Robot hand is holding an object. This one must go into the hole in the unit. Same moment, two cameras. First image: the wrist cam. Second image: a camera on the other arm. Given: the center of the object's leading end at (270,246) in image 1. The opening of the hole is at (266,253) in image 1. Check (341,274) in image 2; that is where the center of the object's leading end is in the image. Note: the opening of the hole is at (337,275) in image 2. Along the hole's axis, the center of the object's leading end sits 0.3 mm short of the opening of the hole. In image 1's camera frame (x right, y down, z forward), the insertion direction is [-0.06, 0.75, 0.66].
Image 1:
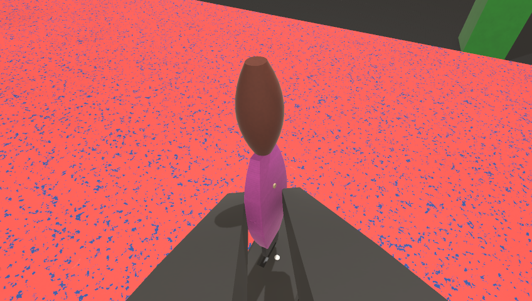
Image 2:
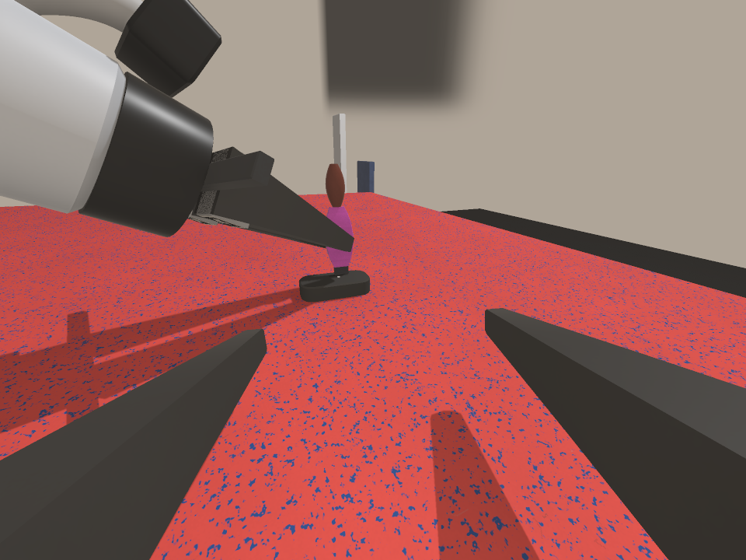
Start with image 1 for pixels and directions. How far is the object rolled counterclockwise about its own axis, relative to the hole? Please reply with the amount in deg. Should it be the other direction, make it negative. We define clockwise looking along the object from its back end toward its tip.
-2.2
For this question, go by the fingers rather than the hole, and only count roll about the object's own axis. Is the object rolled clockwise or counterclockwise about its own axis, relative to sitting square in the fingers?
clockwise
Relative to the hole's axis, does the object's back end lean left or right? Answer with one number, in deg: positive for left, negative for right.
7.3
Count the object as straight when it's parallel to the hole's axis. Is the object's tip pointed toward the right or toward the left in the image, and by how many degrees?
Toward the right, 7.3°
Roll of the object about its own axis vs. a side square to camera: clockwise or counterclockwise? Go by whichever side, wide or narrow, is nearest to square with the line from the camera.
clockwise
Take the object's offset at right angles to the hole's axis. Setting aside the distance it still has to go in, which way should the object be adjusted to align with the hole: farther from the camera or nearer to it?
Nearer
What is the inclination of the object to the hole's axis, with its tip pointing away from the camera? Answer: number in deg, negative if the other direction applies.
-1.8
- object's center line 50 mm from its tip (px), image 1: (262,144)
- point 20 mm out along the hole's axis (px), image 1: (270,221)
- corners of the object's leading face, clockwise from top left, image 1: (274,235), (278,237), (266,257), (263,255)
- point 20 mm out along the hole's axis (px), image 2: (336,248)
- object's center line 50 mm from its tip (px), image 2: (336,204)
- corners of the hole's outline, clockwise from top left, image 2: (328,275), (344,273), (345,274), (329,276)
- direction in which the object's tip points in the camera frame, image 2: [0.04, 0.96, 0.28]
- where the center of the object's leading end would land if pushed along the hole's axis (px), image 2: (341,274)
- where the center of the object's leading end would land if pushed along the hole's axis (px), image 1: (270,246)
